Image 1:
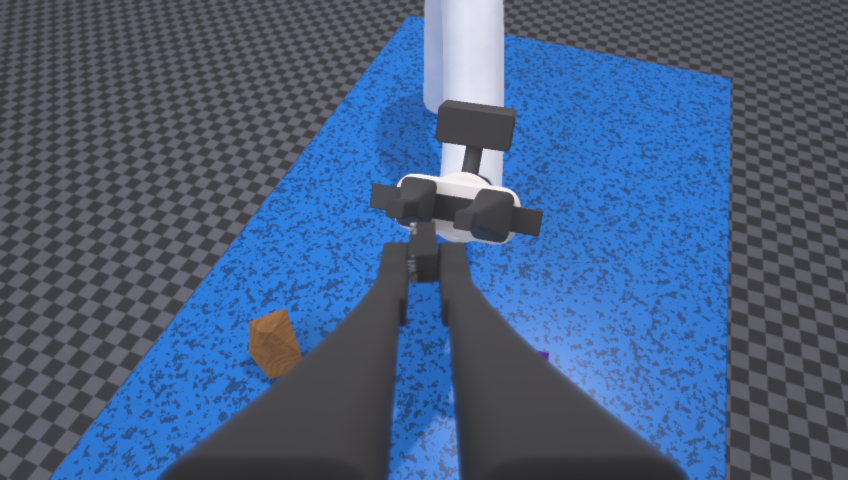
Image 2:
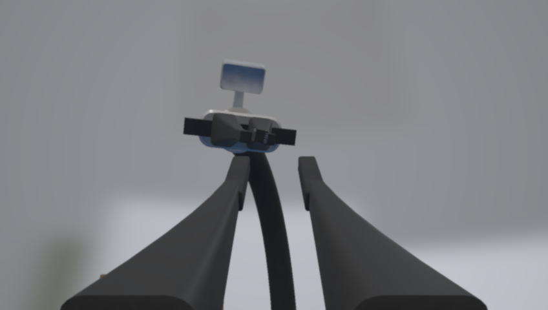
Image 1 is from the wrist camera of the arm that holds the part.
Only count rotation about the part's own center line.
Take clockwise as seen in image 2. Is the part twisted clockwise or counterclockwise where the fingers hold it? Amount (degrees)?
clockwise, 4.6°
